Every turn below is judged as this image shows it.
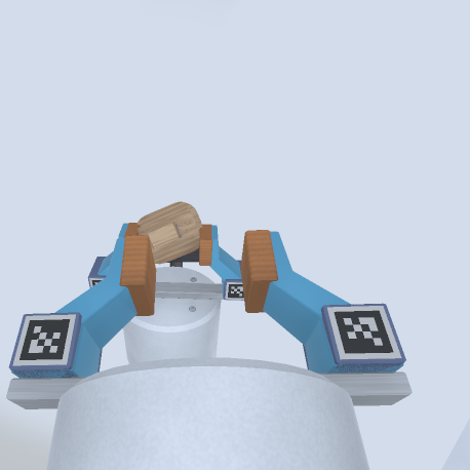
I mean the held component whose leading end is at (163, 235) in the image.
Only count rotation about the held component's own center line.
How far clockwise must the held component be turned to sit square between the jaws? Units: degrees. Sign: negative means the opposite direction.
24
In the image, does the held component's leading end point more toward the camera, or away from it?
Toward
